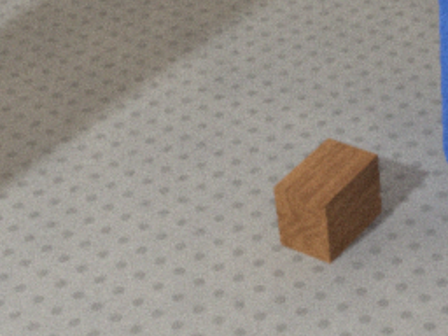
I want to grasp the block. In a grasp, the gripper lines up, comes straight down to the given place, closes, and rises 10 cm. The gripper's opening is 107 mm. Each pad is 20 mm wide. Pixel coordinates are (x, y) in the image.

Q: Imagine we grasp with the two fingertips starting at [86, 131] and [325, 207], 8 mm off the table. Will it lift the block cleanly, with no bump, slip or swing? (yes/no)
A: no
